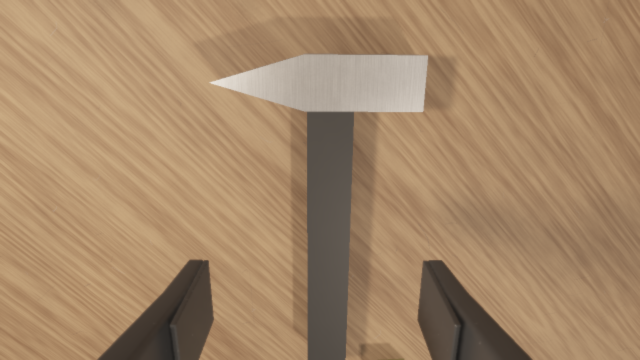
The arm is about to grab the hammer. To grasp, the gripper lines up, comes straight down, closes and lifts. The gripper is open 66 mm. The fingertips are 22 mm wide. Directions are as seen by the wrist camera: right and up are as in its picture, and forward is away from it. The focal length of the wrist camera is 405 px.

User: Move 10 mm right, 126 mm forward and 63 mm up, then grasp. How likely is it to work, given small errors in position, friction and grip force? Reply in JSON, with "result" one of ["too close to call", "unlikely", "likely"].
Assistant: {"result": "likely"}

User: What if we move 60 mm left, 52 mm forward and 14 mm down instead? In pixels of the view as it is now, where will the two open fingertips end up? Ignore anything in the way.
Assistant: [108, 289] and [256, 289]

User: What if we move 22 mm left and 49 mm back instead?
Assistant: [31, 359] and [369, 358]
